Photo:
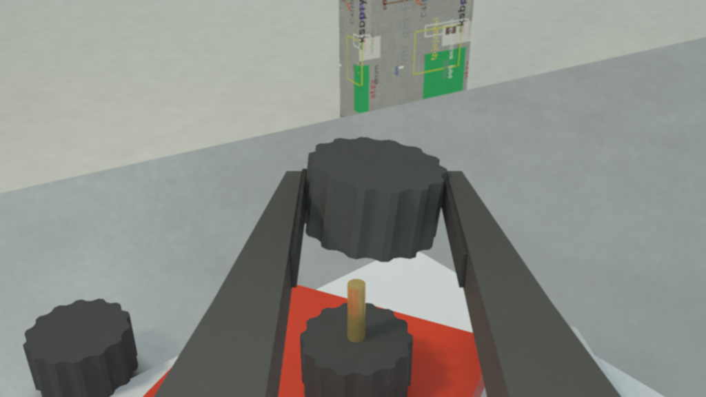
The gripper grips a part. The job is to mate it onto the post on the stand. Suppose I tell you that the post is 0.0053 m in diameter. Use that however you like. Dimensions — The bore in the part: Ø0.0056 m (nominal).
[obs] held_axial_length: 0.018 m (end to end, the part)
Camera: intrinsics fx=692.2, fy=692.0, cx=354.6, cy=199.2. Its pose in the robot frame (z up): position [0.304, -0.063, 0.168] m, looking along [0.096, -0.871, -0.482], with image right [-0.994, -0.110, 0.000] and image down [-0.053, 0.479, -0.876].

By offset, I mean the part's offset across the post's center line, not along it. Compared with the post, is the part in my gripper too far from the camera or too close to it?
It's too close to the camera.
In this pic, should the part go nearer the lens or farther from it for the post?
Farther
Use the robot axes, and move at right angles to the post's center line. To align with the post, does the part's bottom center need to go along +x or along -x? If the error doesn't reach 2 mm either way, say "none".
+x
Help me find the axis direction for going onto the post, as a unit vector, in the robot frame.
[0.00, 0.00, -1.00]
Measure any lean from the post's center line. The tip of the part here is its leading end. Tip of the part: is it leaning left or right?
Left.
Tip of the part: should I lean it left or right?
Right.
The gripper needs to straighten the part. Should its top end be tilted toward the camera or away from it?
toward
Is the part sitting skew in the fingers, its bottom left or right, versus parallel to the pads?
left
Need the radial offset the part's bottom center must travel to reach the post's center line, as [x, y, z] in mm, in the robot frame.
[4.5, -11.4, 0.0]
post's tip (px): (356, 284)
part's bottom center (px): (369, 227)
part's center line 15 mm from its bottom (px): (376, 173)
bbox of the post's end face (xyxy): [347, 278, 365, 289]
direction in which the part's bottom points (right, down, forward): [-0.11, 0.90, 0.43]
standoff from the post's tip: 26.2 mm
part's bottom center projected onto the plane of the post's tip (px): (368, 309)
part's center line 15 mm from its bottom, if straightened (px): (369, 174)
